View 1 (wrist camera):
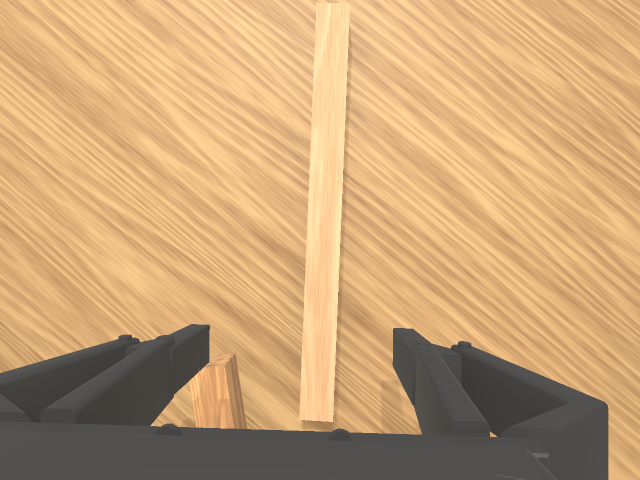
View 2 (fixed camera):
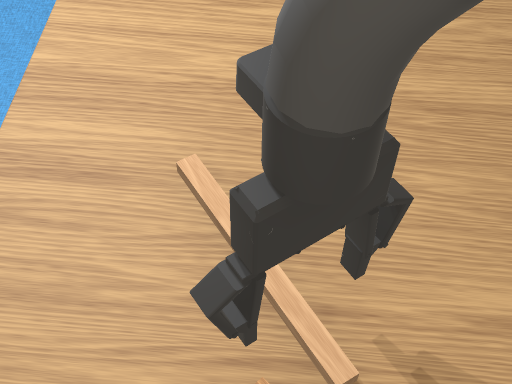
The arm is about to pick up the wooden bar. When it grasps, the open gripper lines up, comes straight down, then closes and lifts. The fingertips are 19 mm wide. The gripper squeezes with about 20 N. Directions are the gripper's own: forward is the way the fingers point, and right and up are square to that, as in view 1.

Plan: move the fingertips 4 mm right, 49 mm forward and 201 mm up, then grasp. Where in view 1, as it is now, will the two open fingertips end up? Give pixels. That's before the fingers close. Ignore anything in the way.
(248, 5) and (387, 2)

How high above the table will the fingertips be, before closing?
7 mm

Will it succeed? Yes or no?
Yes

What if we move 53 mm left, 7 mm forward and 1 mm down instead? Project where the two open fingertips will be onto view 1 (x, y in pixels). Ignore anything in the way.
(111, 339) and (282, 343)
